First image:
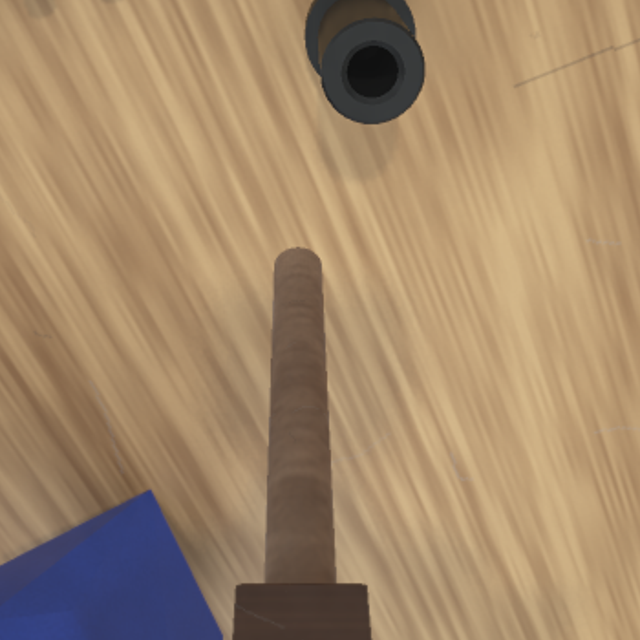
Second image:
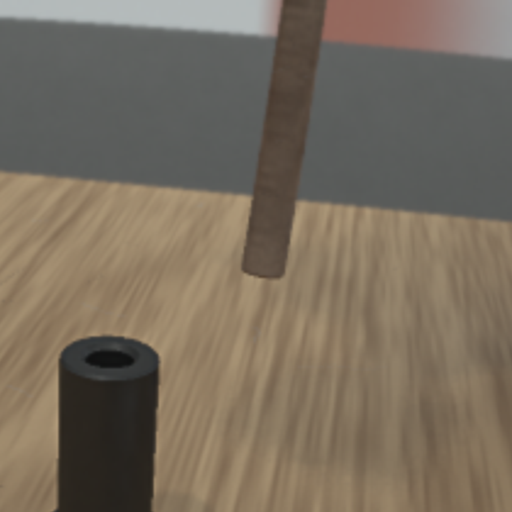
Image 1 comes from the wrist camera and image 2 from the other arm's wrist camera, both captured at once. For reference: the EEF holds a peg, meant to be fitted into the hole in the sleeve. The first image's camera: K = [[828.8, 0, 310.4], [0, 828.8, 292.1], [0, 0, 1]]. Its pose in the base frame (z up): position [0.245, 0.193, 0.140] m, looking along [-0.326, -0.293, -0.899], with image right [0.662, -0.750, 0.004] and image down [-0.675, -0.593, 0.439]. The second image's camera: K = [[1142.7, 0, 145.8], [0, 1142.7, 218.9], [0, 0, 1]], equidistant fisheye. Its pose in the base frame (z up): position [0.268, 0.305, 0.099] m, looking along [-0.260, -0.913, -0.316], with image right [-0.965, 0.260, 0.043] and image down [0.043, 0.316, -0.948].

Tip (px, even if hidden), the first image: (297, 265)
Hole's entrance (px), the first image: (373, 73)
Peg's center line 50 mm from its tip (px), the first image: (300, 618)
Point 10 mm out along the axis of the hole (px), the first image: (379, 90)
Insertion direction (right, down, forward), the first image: [0.00, -0.44, 0.90]
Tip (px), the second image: (262, 274)
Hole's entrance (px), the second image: (109, 355)
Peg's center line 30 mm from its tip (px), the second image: (295, 62)
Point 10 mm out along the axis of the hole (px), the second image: (112, 284)
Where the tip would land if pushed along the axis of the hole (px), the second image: (258, 318)
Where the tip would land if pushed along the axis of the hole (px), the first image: (298, 245)
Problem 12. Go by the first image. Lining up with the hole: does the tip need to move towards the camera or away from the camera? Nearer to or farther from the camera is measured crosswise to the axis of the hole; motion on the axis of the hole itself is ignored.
Towards
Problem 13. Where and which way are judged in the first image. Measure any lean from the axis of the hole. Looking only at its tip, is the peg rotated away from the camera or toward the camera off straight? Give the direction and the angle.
Toward the camera, 12°
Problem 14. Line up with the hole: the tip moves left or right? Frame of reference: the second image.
Left
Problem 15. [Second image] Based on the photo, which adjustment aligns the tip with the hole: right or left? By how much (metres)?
Left, 0.020 m
